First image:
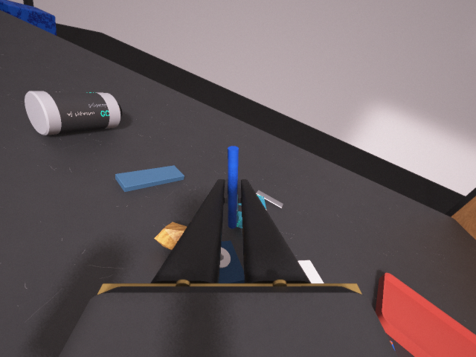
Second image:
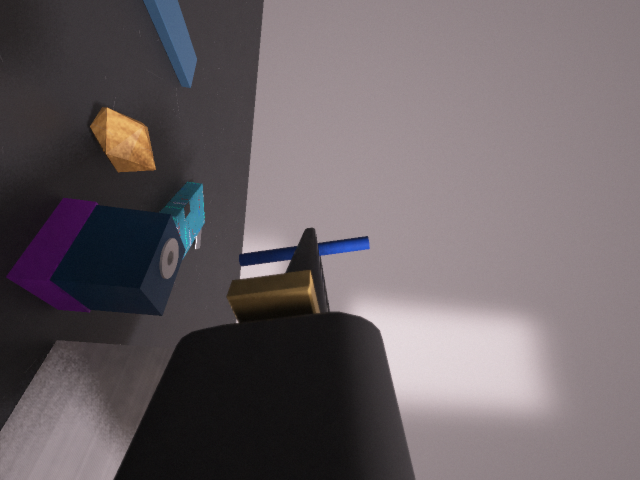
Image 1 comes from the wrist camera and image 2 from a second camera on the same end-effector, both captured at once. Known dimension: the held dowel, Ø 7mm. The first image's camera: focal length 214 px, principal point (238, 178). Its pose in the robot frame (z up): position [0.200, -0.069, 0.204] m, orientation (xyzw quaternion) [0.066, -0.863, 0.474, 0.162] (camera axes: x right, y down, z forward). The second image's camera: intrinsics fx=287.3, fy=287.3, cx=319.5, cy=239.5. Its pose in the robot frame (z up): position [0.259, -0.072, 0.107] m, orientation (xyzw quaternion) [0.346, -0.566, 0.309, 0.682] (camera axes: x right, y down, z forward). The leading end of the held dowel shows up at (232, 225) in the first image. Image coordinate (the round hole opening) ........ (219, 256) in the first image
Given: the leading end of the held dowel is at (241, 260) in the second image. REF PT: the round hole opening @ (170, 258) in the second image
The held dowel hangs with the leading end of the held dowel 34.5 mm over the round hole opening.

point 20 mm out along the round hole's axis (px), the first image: (226, 241)
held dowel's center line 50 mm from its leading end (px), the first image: (232, 173)
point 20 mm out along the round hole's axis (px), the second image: (211, 262)
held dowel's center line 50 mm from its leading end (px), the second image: (332, 247)
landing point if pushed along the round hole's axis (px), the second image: (174, 252)
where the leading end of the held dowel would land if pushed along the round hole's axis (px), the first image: (219, 251)
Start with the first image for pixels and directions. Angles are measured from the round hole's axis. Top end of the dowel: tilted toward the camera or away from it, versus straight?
Toward
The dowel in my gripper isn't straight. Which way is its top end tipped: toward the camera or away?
Toward the camera.
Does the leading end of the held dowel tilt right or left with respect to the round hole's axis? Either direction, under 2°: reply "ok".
right
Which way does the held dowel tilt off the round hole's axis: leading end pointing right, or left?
right
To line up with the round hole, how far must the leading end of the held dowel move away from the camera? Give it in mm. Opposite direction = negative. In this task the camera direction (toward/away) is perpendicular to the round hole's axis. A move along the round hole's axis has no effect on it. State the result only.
-4.8
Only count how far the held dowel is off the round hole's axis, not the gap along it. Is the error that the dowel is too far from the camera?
Yes
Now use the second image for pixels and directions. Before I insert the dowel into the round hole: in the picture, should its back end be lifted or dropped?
Dropped
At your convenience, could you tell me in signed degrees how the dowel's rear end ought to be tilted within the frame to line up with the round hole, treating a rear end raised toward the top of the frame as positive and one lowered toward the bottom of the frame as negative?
-14°
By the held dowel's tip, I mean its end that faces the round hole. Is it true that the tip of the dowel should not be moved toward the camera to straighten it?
No
